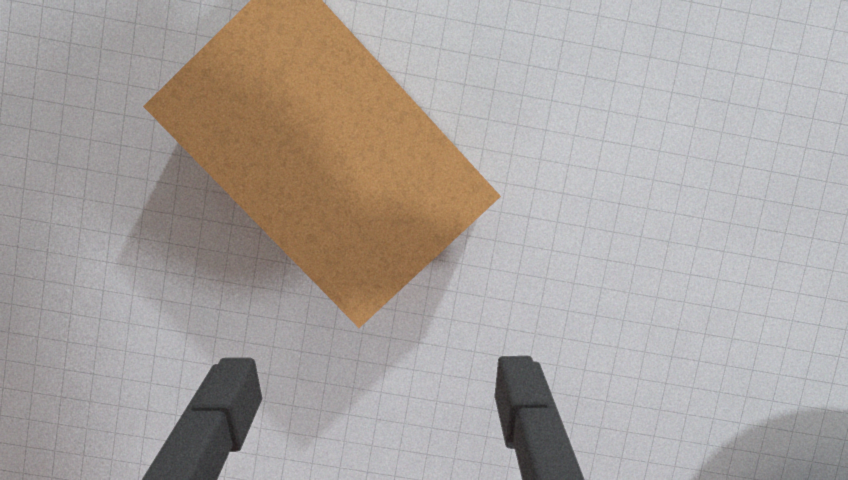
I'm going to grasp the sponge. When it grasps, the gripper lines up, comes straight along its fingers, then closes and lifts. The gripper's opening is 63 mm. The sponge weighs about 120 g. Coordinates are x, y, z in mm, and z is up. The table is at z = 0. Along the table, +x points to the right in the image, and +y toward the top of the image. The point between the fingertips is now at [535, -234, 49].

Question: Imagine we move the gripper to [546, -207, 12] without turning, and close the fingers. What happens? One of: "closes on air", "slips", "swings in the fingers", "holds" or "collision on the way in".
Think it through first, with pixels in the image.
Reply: Open fingertips: [327, 260] and [509, 259]
Their height above the table: 12 mm
Way in: a finger hits the sponge at [316, 284].
Answer: collision on the way in
